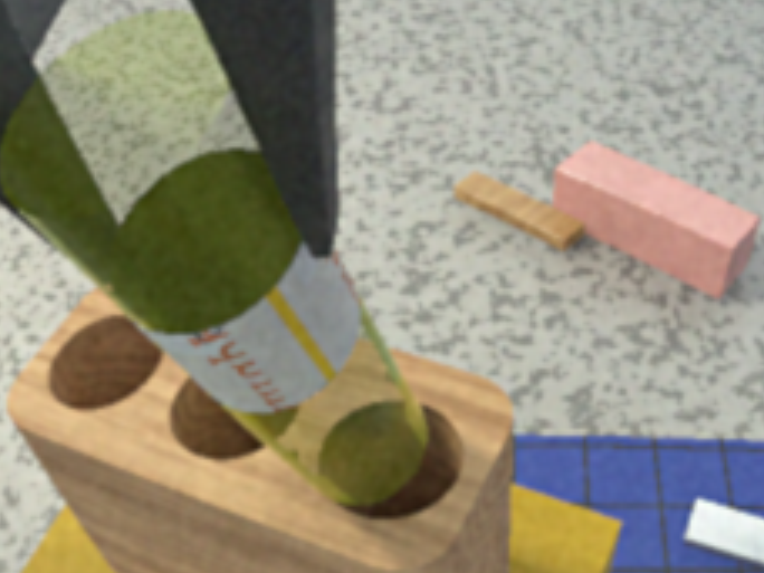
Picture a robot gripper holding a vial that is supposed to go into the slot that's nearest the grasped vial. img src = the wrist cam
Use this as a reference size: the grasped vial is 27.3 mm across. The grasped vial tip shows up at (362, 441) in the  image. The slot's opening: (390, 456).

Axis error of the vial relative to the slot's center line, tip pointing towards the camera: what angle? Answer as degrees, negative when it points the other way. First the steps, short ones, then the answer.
Tip at (362, 441)
50 mm back along its center line: (280, 335)
If it were straight, that would be at (329, 254)
The difference has a component of 58.0 px towards the camera
At about 4.29 px/mm, that's 58.0 / 4.29 = 13.5 mm
Its top leans asin(13.5 / 50) = 16° that way, so its tip points away from the camera
=> -16

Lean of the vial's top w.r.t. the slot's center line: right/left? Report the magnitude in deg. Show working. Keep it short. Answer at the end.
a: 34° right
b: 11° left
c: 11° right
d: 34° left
Tip at (362, 441)
50 mm back along its center line: (280, 335)
If it were straight, that would be at (329, 254)
The difference has a component of 58.5 px left
At about 6.37 px/mm, that's 58.5 / 6.37 = 9.2 mm
Its top leans asin(9.2 / 50) = 11° that way, so its tip points right
=> b
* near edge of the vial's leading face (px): (375, 496)
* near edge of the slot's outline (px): (402, 518)
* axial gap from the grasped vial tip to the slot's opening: 4.2 mm
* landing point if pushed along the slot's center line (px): (364, 453)
